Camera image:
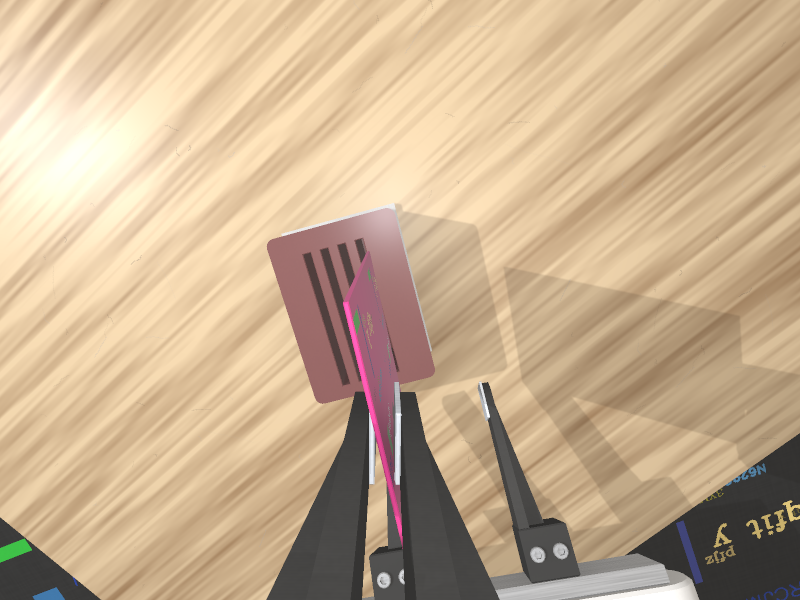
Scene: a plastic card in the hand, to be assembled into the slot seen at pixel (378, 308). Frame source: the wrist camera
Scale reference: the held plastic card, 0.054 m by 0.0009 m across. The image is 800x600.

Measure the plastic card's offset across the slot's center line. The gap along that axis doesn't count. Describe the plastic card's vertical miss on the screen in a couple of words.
Too far down
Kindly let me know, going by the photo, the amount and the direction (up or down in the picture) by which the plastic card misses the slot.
Down, 2 mm
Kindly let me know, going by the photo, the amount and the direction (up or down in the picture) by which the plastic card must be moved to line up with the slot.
Up, 2 mm
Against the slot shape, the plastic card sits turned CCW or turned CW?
CW
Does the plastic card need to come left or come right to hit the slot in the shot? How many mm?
Left, 3 mm
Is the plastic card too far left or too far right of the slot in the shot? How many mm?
Right, 3 mm
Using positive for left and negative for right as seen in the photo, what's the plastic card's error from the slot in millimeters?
-3 mm
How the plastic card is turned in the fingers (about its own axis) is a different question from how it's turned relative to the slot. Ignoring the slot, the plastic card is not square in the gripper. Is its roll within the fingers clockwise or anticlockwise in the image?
Anticlockwise
